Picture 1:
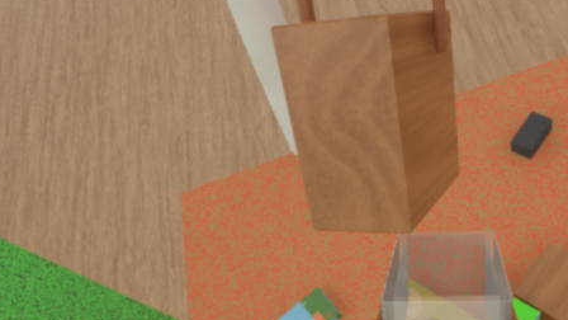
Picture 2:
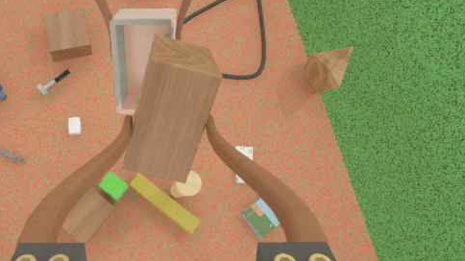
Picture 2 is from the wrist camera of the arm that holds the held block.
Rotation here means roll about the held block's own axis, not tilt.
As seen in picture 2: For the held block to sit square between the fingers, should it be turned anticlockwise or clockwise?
Anticlockwise
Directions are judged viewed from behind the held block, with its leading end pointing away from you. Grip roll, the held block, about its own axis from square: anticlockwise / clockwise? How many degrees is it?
Clockwise, 16 deg
